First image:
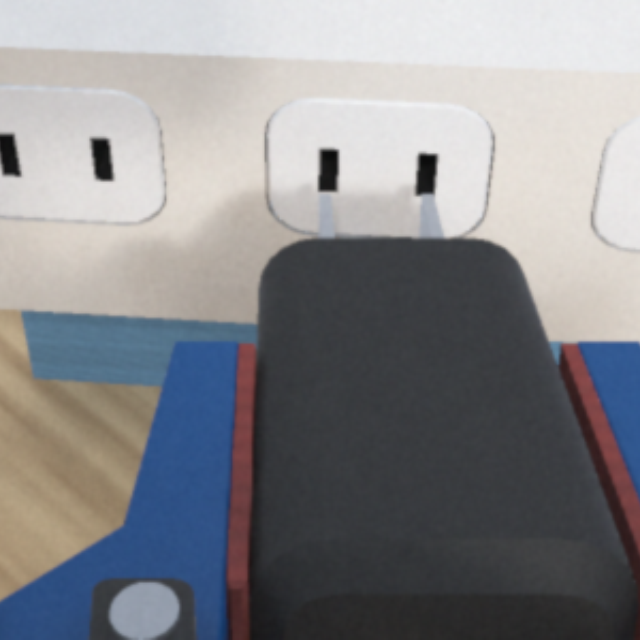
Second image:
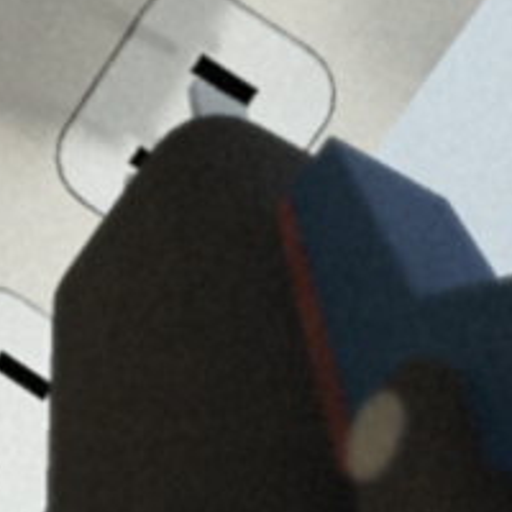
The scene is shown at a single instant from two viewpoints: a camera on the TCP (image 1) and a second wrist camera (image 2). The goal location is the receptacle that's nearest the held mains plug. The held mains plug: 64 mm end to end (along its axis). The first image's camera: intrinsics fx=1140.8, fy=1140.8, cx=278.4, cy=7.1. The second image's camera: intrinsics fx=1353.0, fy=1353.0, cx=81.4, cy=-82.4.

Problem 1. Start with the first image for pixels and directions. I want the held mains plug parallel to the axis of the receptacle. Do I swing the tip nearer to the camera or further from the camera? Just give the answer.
Nearer
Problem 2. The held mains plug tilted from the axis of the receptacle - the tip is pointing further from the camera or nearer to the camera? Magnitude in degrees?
Further, 13 deg
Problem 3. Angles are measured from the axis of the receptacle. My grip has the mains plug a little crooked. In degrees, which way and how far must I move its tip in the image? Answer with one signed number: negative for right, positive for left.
-5°
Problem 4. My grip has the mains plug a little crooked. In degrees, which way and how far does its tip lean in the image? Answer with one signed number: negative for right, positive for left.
5°
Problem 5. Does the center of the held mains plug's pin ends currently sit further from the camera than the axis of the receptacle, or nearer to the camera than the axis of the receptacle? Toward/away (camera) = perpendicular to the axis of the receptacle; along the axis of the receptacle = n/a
Further
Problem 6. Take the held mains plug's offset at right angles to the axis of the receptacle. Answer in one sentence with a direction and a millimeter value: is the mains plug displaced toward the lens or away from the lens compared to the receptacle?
It is displaced 0.7 mm away from the lens.
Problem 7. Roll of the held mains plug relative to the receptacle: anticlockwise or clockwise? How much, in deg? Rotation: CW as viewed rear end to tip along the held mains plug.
0 deg
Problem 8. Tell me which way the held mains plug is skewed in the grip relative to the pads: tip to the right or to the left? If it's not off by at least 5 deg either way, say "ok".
ok
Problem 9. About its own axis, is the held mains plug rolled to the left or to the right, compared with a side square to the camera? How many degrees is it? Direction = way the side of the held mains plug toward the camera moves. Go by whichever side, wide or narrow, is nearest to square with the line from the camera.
Right, 9 deg
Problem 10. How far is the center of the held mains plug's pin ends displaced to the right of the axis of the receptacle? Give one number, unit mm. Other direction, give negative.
-0.2
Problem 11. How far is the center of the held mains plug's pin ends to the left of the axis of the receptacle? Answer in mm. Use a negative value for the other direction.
0.2
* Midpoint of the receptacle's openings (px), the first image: (377, 172)
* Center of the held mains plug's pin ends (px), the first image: (375, 214)
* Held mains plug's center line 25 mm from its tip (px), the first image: (394, 336)
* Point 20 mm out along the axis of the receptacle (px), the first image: (375, 287)
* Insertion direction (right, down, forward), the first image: [0.08, -0.54, 0.84]
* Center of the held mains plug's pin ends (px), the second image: (183, 142)
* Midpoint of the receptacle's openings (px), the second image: (192, 127)
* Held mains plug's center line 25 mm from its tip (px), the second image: (203, 284)
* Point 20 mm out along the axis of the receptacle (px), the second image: (178, 190)
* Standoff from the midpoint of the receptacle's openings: 7.1 mm
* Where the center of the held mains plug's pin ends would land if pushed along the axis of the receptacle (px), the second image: (188, 122)
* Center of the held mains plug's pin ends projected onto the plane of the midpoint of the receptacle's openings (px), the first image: (375, 177)
